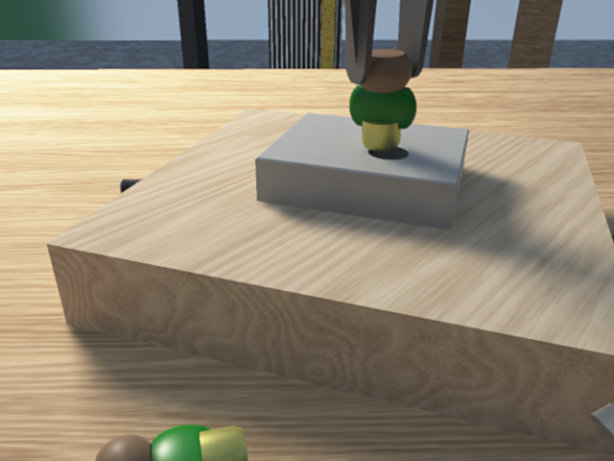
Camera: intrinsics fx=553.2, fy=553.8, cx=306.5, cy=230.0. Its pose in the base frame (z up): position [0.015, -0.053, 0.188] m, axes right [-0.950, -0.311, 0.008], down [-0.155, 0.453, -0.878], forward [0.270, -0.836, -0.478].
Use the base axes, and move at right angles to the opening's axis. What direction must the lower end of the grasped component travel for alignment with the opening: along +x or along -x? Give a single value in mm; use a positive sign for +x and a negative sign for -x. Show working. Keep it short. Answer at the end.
Move right ≈ 3.3 mm, along [-0.99, -0.17, 0.00]
Move farther from the camera ≈ -4.0 mm, along [0.17, -0.99, 0.00]
x: 3.3 × -0.99 + -4.0 × 0.17 = -3.9 mm
Answer: -3.9
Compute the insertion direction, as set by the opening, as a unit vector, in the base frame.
[0.00, 0.00, -1.00]
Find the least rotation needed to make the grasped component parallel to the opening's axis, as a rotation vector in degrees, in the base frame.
[1, -2, 0]
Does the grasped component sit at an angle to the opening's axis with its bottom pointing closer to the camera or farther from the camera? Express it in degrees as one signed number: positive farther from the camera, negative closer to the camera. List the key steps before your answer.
Bottom at [380, 145]
30 mm back along its center line: [383, 70]
If it were straight, that would be at [386, 70]
The difference has a component of 0.4 px closer to the camera
At about 0.58 px/mm, that's 0.4 / 0.58 = 0.7 mm
Its upper end leans asin(0.7 / 30) = 1° that way, so its bottom points farther from the camera
Answer: 1
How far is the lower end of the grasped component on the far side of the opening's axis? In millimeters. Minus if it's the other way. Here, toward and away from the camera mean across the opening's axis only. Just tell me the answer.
4.0
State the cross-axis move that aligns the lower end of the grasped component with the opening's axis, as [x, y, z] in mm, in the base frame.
[-4.0, 3.4, 0.0]
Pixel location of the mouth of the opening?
[388, 152]
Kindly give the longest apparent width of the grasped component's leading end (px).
33
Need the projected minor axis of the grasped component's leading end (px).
12
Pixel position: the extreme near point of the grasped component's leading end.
[380, 151]
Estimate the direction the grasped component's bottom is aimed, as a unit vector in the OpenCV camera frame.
[0.03, 0.87, 0.49]
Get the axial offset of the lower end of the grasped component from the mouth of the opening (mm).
1.5
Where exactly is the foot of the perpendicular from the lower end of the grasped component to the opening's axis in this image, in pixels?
[388, 148]
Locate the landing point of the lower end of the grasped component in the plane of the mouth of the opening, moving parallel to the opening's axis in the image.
[380, 148]
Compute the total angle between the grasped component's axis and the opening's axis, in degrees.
2
